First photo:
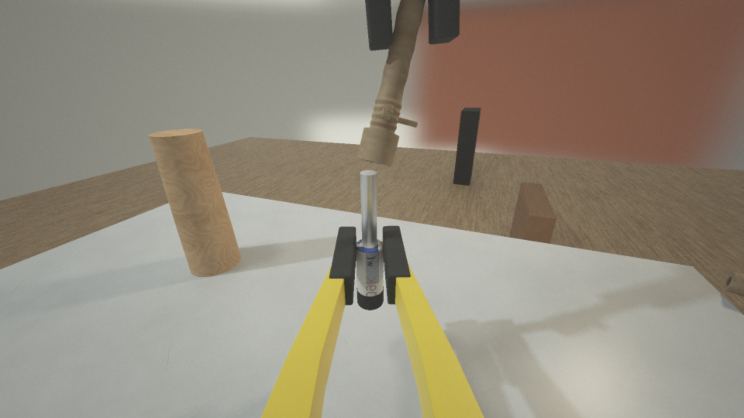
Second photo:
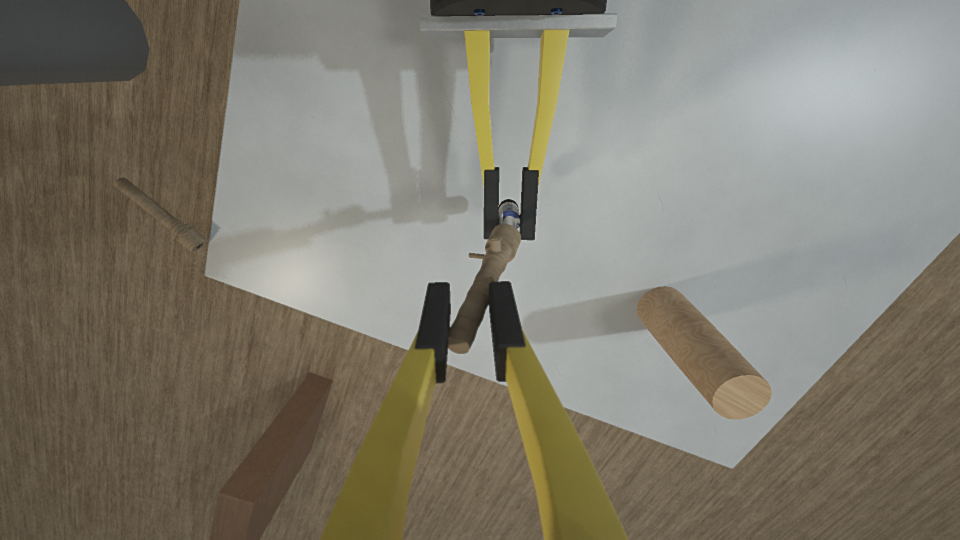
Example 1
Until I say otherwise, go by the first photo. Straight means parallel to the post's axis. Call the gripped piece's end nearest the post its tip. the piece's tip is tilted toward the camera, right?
yes
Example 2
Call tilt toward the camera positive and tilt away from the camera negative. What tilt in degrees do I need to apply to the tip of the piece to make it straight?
-17°
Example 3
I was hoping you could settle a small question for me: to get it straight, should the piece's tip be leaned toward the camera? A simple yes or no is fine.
No
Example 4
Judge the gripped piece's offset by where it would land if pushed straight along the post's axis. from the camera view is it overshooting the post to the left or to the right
to the right
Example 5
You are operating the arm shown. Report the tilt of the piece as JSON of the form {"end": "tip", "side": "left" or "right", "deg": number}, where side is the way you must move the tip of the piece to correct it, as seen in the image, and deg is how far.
{"end": "tip", "side": "right", "deg": 14}
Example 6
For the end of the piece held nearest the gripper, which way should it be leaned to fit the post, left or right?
left
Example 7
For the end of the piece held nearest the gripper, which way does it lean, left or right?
right
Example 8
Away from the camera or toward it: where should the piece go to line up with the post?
Away from it
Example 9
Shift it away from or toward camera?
Away
